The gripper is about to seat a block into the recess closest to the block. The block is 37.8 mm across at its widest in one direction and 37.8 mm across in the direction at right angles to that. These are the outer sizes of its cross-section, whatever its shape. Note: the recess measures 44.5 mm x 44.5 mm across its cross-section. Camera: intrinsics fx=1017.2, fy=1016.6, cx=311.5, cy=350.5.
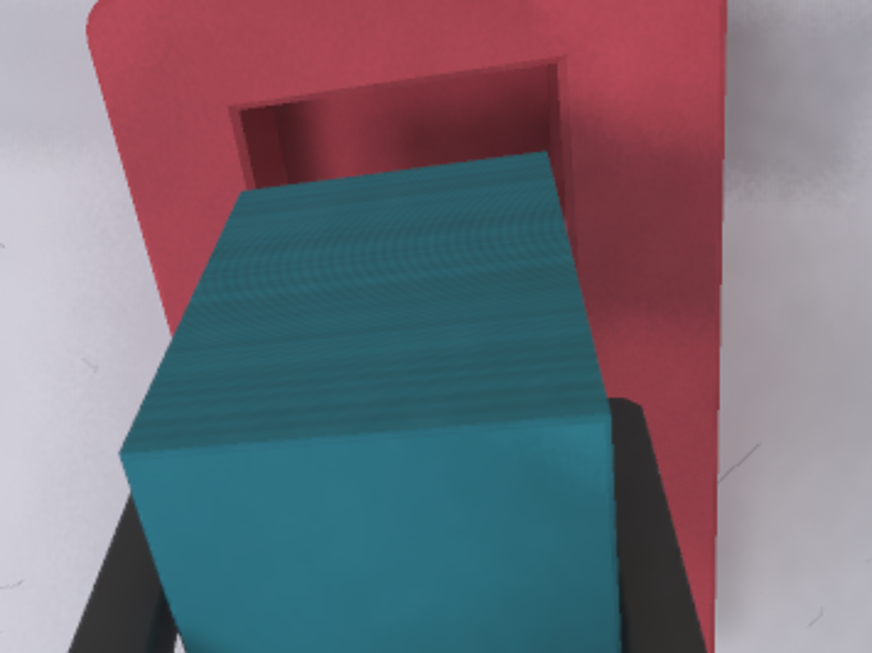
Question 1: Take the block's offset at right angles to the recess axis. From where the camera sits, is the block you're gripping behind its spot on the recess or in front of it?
Behind

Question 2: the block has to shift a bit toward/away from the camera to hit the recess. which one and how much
toward, 0.8 mm

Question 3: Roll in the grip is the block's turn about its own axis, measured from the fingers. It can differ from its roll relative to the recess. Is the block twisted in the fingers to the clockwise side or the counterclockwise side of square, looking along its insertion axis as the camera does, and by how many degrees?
the counterclockwise side, 10.7 degrees
